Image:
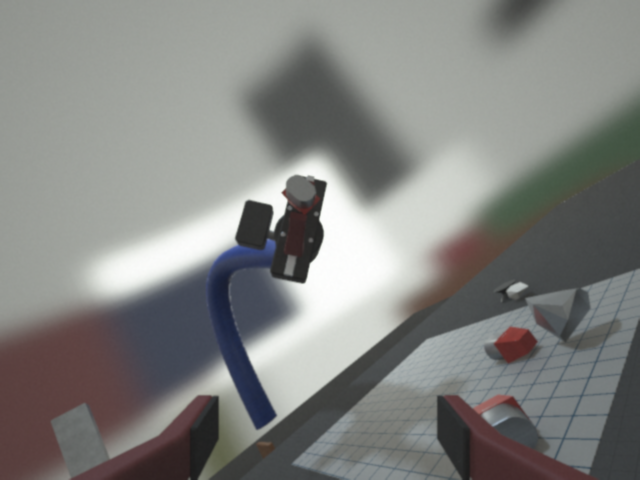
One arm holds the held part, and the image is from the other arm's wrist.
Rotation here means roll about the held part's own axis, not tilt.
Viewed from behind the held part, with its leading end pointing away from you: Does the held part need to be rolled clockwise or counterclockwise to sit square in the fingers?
clockwise

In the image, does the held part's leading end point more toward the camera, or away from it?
toward

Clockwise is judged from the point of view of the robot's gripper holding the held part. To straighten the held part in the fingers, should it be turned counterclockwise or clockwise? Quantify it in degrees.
clockwise, 30°

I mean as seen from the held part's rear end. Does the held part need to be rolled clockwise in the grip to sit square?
yes

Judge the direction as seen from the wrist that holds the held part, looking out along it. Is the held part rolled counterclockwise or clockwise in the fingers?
counterclockwise
